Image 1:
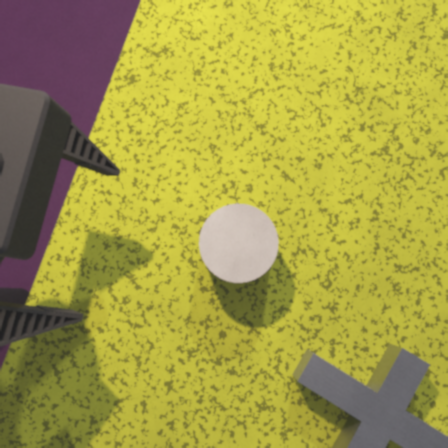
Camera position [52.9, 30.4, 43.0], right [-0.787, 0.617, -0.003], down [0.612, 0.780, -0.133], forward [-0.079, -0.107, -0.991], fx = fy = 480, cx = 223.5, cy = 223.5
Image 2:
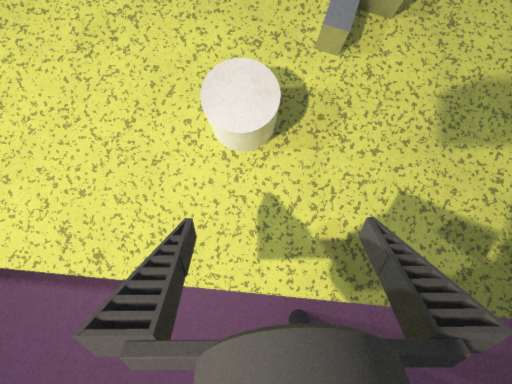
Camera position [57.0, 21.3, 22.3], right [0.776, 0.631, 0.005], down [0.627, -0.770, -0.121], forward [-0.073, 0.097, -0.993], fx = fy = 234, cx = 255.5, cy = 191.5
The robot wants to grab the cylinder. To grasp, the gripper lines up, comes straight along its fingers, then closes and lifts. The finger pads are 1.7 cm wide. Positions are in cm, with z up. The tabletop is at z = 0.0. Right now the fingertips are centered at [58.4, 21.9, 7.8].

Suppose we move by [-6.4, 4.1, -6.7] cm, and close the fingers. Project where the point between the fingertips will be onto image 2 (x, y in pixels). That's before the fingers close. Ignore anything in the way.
[245, 147]

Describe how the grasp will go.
It slips out as the fingers close.

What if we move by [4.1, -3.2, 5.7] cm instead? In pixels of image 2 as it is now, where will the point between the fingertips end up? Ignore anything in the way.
[330, 379]

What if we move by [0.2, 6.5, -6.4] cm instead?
[317, 171]
